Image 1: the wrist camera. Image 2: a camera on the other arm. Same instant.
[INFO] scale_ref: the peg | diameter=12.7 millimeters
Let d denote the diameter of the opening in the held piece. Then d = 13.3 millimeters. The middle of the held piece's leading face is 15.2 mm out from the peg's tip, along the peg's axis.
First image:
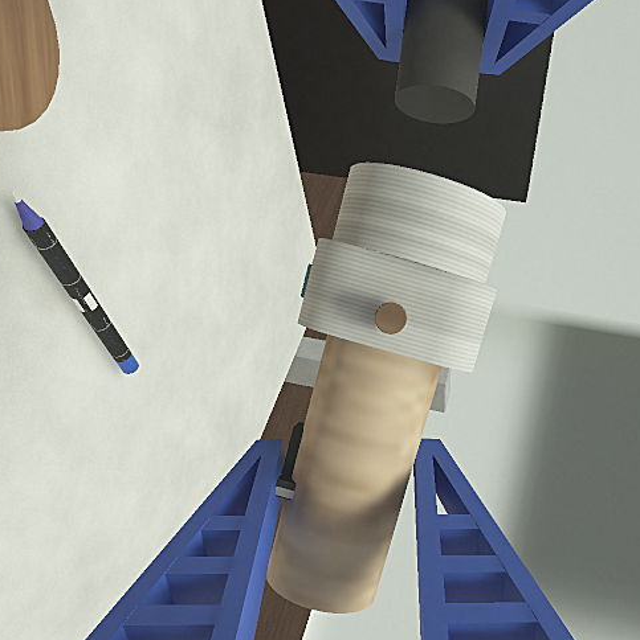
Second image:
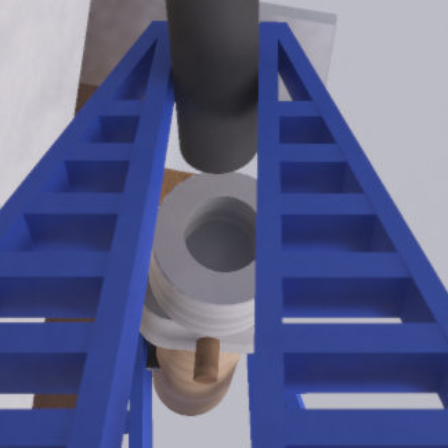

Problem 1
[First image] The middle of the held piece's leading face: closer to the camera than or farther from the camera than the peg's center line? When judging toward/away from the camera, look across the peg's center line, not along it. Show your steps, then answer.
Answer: The first image: leading end at [429, 190], peg at [434, 105]
The second image: leading end at [224, 232], peg at [219, 142]
Let g be the gap along the axis, d the offset away from the first image's camera, and s the offset to the right in the first image
s ≈ 0.7 mm
In the first image it looks 11.4 mm out along the axis: 0.91 g + 0.42 d = 11.4
In the second image it looks 14.5 mm out along the axis: 0.68 g - 0.73 d + 0.08 s = 14.5
Solving: g = 15.1 mm, d = -5.7 mm
So: Closer

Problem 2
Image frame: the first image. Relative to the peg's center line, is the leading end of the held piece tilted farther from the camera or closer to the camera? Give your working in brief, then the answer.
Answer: If it were straight, the held piece would be seen about 72° from end-on
It's seen about 80° from end-on
Its tail end leans 80 - 72 = 8° farther from the camera, so its leading end points closer to the camera
So: Closer
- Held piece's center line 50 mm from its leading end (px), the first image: [343, 501]
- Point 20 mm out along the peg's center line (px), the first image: [419, 232]
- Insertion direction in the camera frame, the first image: [0.12, -0.99, -0.02]
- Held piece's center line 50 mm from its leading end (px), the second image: [198, 346]
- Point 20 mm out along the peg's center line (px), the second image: [223, 222]
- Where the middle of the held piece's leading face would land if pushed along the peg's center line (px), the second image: [221, 170]
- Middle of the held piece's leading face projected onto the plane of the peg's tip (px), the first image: [441, 88]
